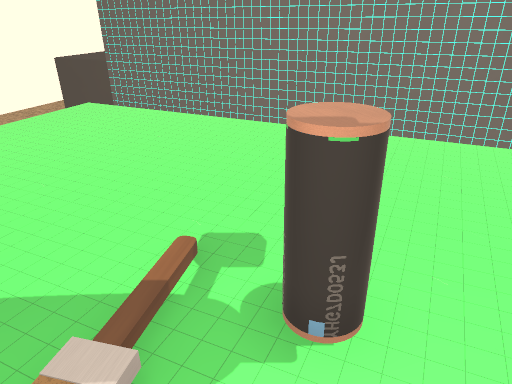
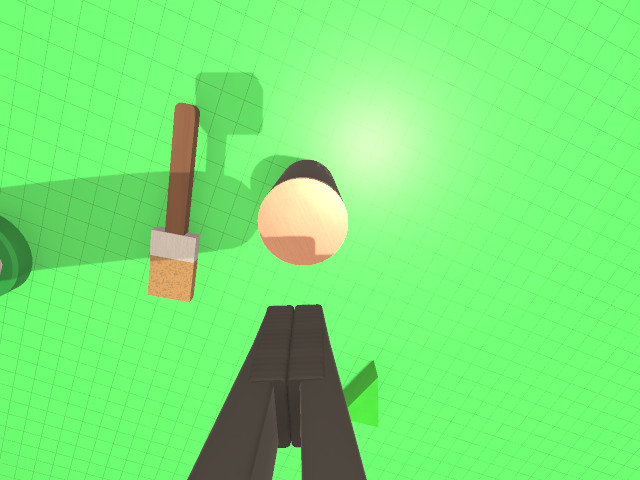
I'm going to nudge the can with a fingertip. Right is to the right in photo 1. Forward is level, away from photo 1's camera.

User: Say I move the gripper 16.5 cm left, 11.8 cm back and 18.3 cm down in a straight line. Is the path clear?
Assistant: Yes.
